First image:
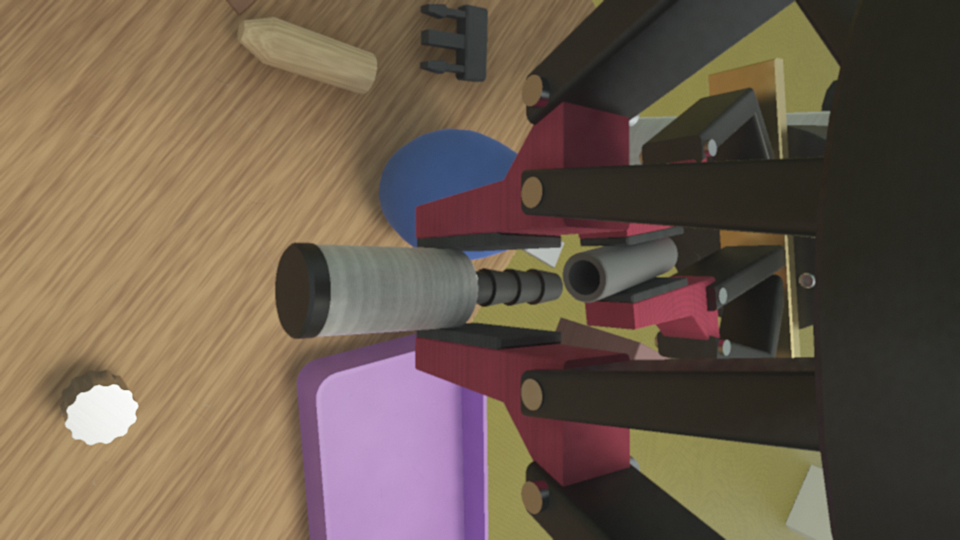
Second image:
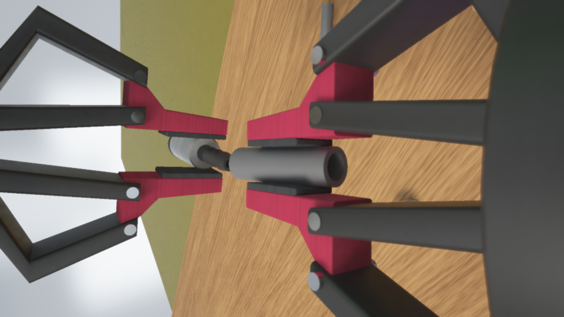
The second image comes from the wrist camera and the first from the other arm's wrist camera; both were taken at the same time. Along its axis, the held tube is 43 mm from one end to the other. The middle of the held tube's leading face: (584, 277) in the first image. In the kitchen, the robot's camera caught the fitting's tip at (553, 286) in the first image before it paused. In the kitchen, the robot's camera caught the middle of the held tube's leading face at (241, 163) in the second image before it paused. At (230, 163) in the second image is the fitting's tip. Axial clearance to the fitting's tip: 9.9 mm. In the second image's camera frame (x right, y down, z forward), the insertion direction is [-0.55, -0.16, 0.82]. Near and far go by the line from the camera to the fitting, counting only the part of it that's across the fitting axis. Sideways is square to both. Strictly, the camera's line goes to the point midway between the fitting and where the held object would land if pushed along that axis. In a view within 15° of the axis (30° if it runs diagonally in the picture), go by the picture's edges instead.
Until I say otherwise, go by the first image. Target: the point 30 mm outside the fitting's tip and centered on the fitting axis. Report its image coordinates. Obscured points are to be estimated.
(635, 285)
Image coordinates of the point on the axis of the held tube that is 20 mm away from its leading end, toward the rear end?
(621, 265)
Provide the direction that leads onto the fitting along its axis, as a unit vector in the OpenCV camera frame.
[-0.78, -0.01, -0.63]
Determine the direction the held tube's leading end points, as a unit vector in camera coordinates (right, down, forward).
[-0.62, 0.15, -0.77]
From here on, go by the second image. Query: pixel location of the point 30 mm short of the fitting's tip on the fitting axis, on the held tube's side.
(269, 180)
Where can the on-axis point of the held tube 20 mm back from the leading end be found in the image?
(279, 164)
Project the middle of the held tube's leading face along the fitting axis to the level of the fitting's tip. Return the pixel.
(230, 159)
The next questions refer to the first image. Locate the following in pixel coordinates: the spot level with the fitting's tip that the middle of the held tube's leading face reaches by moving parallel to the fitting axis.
(554, 277)
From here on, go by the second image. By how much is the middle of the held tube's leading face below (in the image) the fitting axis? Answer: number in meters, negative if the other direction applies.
-0.002
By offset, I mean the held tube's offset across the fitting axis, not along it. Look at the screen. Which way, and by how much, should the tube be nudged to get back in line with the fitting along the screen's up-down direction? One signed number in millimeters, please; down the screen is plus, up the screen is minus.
+2 mm
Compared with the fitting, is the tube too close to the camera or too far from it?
Too close
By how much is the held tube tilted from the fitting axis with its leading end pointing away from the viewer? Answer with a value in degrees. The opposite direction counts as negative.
-9
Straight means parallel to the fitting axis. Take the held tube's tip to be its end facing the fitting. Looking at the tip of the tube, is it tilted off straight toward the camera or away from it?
Toward
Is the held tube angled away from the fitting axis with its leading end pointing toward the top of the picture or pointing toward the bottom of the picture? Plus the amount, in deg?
down, 13°
